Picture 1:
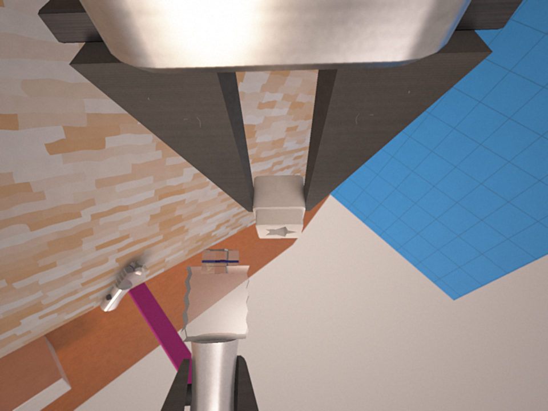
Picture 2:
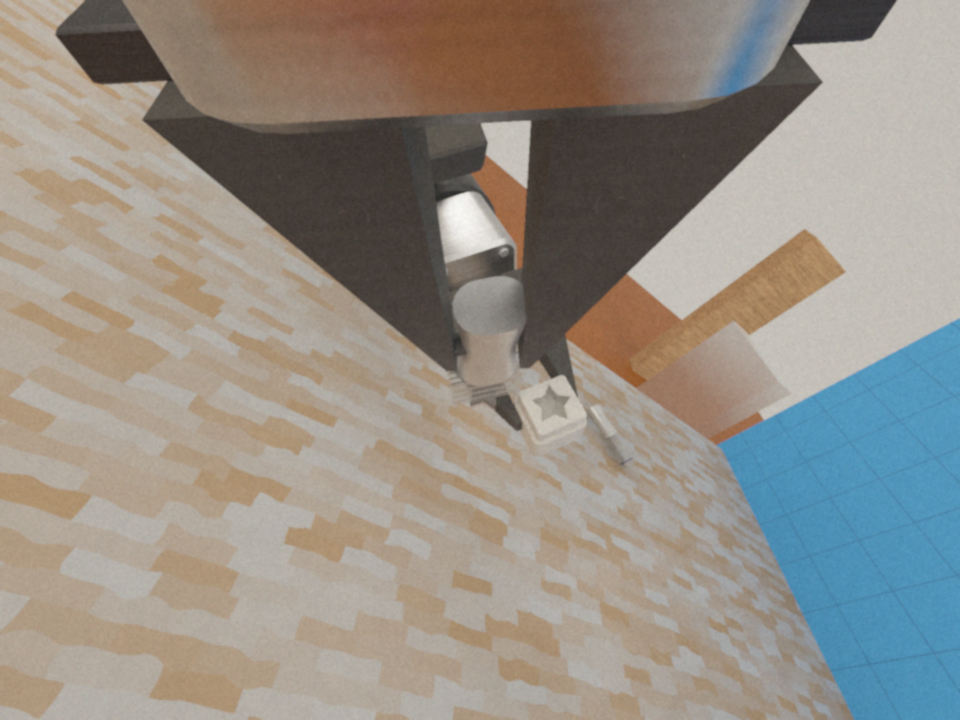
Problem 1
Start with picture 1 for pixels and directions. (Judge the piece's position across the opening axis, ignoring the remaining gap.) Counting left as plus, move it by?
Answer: -27.5 mm
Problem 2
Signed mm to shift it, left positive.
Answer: -27.5 mm
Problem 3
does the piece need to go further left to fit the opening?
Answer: no
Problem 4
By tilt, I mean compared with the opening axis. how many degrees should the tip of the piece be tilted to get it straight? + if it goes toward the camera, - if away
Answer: -8°
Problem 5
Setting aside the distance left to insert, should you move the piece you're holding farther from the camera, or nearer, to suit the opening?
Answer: Farther
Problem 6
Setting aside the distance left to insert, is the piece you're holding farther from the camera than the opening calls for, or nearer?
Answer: Nearer
